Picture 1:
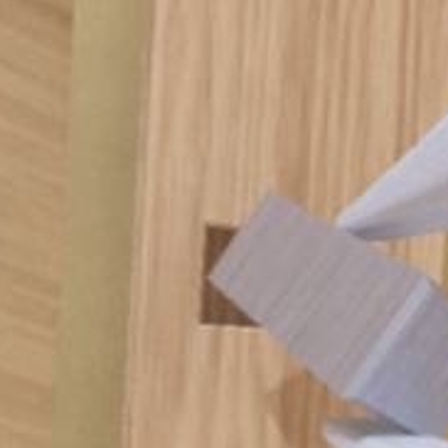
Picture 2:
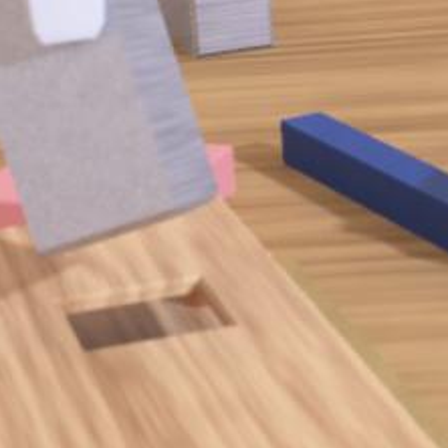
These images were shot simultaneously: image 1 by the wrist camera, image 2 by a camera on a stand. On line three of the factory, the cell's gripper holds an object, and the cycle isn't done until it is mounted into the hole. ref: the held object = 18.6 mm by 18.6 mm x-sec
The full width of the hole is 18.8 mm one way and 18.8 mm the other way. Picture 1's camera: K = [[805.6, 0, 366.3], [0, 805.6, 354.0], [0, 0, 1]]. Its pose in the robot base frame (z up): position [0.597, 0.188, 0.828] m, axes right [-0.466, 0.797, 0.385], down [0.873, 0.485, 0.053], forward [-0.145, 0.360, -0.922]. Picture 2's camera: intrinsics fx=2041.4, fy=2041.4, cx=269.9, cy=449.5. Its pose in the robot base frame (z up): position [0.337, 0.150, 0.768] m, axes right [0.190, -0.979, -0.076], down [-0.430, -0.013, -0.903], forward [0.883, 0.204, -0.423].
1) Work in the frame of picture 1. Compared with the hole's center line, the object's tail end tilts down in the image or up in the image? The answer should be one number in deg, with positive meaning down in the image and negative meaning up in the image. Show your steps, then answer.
Tip at x=274, y=259
50 mm back along its center line: x=425, y=365
If it were straight, that would be at x=387, y=236
The difference has a component of 128.7 px down in the image
At about 7.88 px/mm, that's 128.7 / 7.88 = 16.3 mm
Its tail end leans asin(16.3 / 50) = 19° that way, so its tip points up in the image
So: +19

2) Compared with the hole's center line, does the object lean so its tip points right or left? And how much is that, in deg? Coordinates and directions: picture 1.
8 deg left

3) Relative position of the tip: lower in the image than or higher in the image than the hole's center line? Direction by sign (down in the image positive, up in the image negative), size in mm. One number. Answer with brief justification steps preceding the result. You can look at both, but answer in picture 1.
Tip at x=274, y=259, hole at x=252, y=279
Gap along the axis ≈ 12.2 mm
Pushed straight in, it lands at x=256, y=262
Its miss has a component of 16.7 px up in the image
Scale that way ≈ 5.17 px/mm
Offset = 16.7 / 5.17 = 3.2 mm
So: -3.2

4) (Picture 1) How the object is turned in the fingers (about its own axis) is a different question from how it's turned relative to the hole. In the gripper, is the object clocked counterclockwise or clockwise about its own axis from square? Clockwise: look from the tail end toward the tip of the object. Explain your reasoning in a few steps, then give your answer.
Across its tip, its midline runs from x=248, y=296 to x=299, y=221
Square in the fingers, that would run from x=265, y=301 to x=283, y=214
So it's rolled about 25° clockwise
So: Clockwise

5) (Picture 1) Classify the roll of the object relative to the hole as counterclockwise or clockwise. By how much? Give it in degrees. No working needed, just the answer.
27 deg clockwise

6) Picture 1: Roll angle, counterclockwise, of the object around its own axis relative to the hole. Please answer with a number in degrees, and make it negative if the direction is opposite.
-27
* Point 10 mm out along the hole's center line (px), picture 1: x=266, y=277
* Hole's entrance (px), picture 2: x=143, y=311
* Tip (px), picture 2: x=133, y=229
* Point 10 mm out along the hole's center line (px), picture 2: x=134, y=237
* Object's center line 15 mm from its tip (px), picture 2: x=94, y=111
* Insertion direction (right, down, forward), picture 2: [0.08, 0.90, 0.42]
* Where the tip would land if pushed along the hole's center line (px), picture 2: x=143, y=321
